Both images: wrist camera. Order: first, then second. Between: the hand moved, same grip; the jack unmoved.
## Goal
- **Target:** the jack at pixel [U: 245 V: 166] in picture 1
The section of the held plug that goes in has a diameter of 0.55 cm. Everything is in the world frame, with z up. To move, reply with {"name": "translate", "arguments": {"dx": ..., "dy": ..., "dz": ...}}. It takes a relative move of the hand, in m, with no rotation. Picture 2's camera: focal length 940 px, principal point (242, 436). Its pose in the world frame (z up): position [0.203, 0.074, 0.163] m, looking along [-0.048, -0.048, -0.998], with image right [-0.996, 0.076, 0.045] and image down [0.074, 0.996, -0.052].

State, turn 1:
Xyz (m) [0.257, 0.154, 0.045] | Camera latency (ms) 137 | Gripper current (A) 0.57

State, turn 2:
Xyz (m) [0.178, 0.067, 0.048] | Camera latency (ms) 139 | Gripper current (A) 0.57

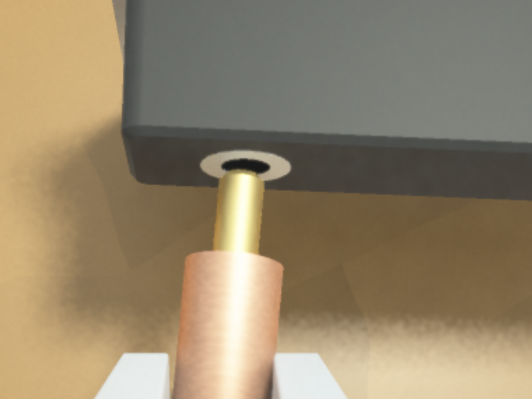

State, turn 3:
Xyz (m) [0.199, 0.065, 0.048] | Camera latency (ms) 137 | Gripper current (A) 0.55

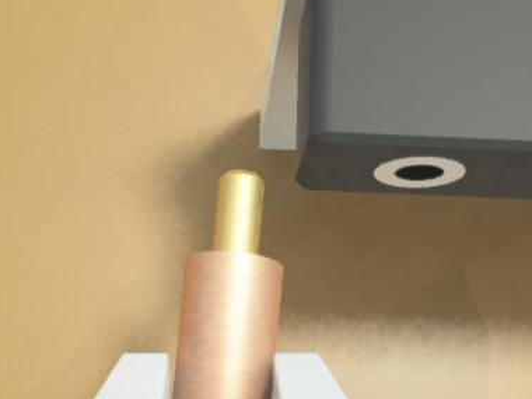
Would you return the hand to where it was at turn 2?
{"name": "translate", "arguments": {"dx": -0.021, "dy": 0.002, "dz": 0.000}}
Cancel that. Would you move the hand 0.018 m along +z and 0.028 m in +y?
{"name": "translate", "arguments": {"dx": 0.000, "dy": 0.028, "dz": 0.018}}
